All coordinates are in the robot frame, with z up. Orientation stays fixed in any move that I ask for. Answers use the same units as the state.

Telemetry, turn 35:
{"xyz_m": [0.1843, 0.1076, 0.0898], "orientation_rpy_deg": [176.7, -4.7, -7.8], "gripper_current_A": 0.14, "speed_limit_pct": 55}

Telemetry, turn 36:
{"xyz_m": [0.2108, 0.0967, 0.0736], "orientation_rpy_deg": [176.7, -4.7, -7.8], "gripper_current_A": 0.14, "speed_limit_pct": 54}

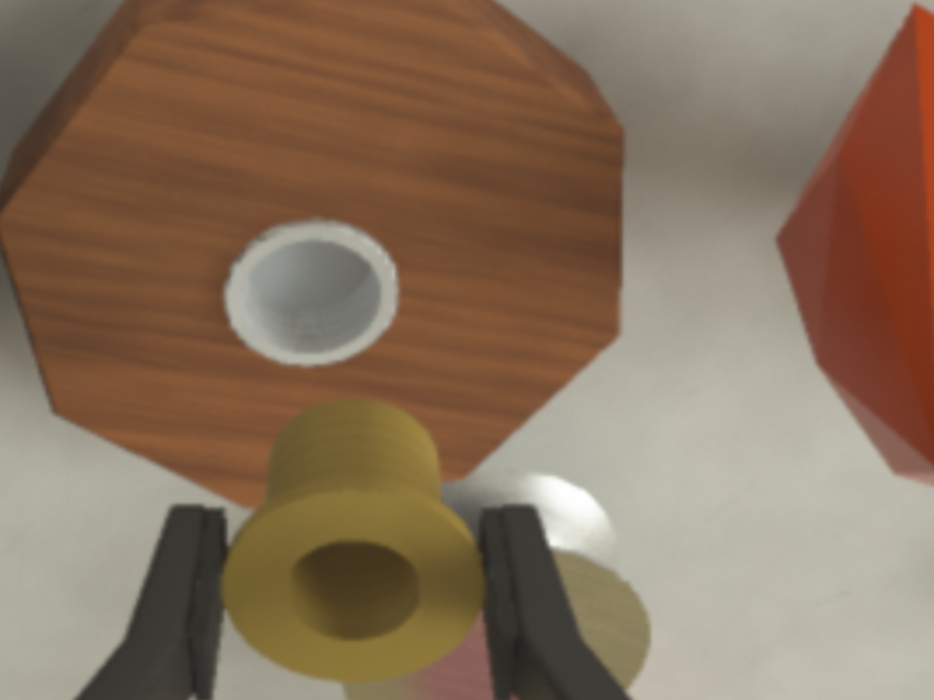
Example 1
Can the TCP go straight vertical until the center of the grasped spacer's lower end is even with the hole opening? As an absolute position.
[0.2108, 0.0967, 0.0369]
